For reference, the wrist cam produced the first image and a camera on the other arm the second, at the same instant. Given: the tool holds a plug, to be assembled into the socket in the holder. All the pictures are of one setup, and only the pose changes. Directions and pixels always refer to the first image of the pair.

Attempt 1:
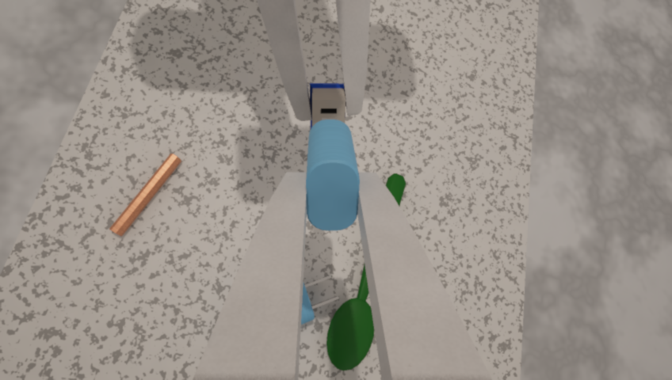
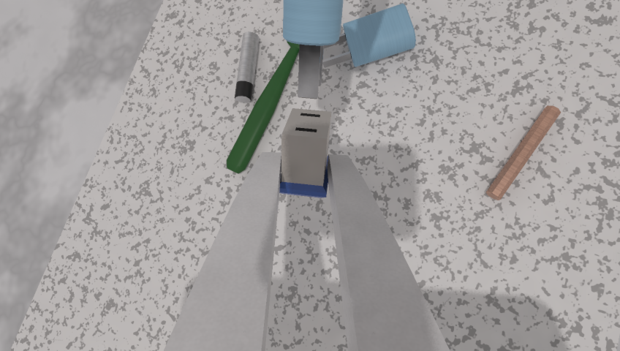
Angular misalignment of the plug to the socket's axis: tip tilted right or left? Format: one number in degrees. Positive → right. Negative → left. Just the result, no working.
0

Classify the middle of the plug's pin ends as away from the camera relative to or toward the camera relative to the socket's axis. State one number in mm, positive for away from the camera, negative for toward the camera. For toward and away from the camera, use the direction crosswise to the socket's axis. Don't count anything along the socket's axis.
0.0
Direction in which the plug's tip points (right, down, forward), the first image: [-0.04, -0.50, 0.86]

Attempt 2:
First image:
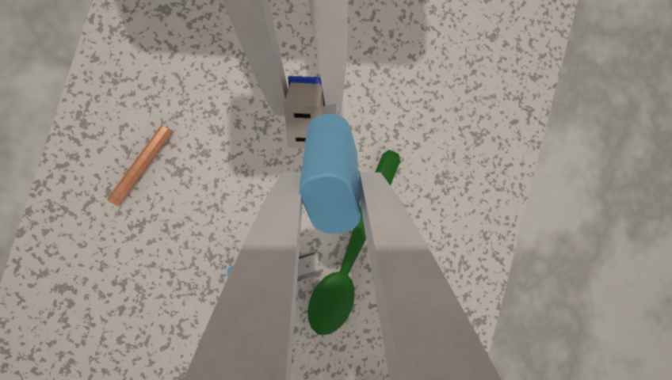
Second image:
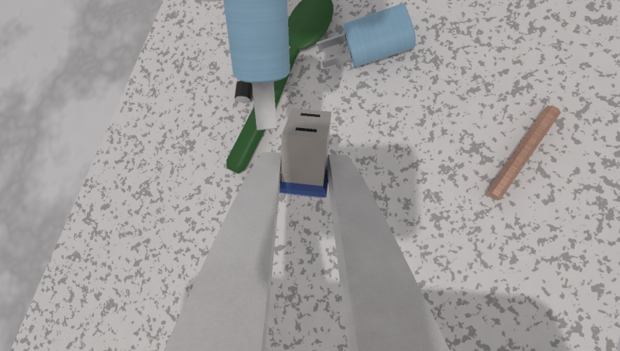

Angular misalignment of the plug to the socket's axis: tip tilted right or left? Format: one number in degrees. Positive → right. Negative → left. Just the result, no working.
-2

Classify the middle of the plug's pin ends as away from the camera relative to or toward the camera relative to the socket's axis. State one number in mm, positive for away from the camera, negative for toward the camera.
-9.2
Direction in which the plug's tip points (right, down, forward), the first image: [0.02, -0.66, 0.76]

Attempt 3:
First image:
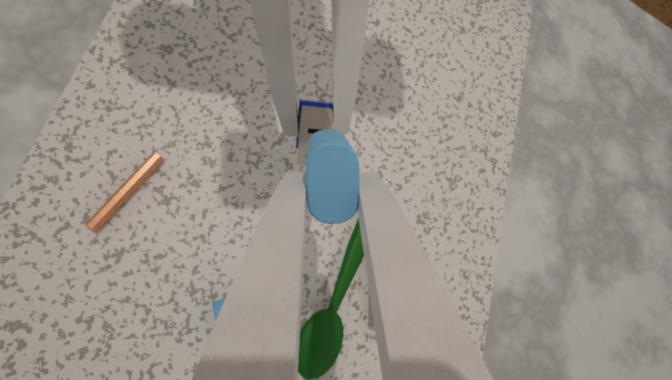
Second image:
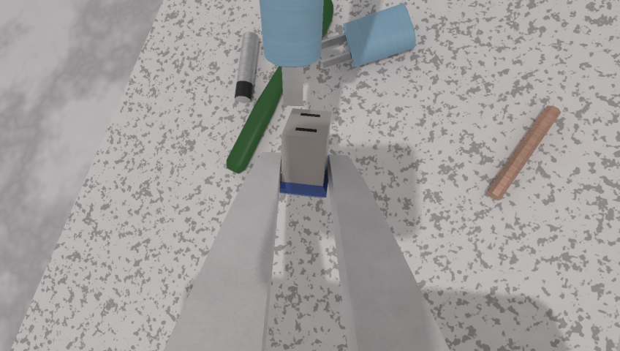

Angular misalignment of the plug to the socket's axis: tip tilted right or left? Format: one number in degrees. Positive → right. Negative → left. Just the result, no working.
-1

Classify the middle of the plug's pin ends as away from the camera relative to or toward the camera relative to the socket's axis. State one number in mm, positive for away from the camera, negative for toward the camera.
+0.2
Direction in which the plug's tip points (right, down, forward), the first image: [-0.06, -0.27, 0.96]
